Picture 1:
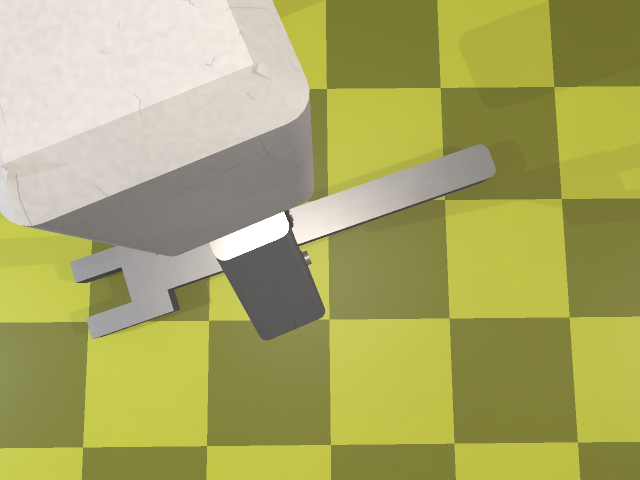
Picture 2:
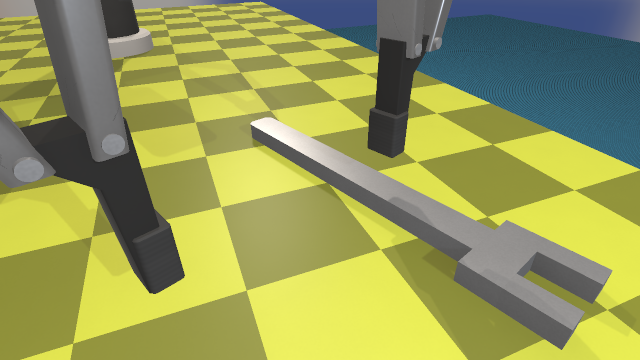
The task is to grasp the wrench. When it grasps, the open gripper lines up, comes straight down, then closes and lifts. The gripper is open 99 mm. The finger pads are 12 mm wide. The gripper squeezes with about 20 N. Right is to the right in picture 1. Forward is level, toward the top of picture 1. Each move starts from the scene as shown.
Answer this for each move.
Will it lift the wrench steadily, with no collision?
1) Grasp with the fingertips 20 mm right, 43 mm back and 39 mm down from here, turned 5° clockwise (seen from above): No
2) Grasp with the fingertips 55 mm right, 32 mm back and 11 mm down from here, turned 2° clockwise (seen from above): No
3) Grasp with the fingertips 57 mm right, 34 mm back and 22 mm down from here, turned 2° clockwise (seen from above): Yes
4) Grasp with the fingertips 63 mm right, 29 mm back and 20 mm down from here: Yes
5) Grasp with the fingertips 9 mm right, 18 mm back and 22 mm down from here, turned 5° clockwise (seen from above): Yes
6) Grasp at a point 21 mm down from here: No
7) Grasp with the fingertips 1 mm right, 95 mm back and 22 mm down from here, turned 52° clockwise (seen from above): No
